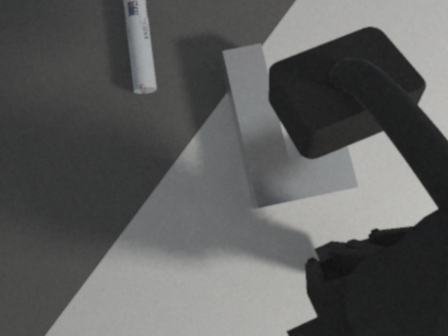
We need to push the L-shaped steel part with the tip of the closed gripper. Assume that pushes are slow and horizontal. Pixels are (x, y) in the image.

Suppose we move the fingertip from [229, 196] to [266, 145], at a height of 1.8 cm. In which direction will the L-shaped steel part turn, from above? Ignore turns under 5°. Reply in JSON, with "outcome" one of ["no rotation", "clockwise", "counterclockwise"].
{"outcome": "counterclockwise"}
